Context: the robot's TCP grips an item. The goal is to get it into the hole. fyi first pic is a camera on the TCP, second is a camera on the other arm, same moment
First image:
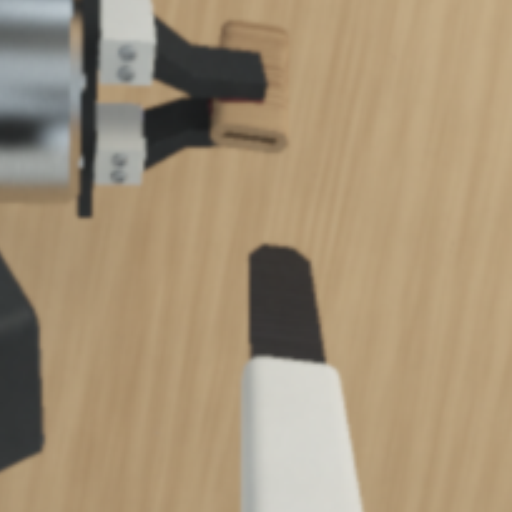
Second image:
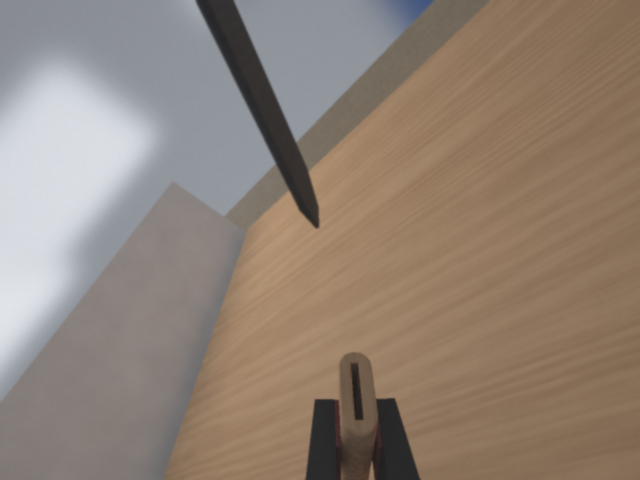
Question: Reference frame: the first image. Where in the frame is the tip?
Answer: (278, 246)

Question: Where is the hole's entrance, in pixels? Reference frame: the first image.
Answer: (249, 138)

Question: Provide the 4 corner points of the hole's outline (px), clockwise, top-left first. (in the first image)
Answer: (223, 131), (276, 139), (274, 145), (222, 137)

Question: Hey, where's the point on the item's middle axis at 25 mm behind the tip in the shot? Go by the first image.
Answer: (282, 292)

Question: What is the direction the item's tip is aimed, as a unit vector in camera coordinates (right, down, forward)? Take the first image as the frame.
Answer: [0.05, -0.46, 0.89]

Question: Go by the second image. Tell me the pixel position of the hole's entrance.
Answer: (356, 389)

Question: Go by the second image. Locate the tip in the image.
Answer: (317, 217)

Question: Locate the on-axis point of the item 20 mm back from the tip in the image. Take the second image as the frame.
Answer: (279, 135)

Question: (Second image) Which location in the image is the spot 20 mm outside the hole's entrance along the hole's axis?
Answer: (359, 350)

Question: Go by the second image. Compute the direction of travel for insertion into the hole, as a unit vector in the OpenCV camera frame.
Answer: [0.03, 0.80, 0.60]

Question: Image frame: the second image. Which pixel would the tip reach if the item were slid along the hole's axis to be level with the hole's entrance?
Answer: (323, 365)

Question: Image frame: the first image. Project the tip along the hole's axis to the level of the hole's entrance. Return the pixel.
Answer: (279, 118)

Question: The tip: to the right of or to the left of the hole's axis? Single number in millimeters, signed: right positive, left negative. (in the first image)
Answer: +9.7

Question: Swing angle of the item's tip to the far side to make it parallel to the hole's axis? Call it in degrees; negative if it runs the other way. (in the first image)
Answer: -19.0

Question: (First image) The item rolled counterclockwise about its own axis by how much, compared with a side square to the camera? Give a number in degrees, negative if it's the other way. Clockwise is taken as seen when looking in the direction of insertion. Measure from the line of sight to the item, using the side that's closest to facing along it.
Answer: -13.5

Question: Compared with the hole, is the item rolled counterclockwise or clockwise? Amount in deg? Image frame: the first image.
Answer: counterclockwise, 1.4°

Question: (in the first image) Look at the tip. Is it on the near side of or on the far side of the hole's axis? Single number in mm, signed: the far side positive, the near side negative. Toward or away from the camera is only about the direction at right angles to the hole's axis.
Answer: -8.8

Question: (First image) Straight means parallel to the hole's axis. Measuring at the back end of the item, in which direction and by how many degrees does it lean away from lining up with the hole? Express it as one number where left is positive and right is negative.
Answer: -1.9°

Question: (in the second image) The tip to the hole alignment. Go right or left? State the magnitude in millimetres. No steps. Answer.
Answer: right, 10.7 mm

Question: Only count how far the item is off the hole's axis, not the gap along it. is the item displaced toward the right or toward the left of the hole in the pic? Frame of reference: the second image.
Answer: toward the left

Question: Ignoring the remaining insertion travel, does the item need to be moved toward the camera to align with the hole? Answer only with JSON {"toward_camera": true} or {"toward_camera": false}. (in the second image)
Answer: {"toward_camera": true}

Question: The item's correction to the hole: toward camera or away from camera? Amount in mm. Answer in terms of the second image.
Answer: Toward camera, 7.7 mm.
